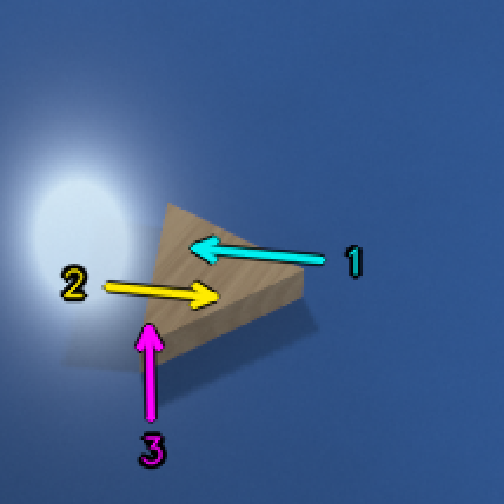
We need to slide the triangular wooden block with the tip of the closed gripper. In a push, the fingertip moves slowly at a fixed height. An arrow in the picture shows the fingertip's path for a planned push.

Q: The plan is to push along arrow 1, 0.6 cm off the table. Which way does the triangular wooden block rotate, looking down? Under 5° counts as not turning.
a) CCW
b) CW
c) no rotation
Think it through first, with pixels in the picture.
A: The push goes from (321, 260) to (195, 248).
In the picture, it goes mostly left.
The center of mass is at (204, 284). Projected to the push's height, it's at (204, 290).
The push's line passes above the center of mass.
Pushing left, above the center of mass, turns it counterclockwise.
Answer: a
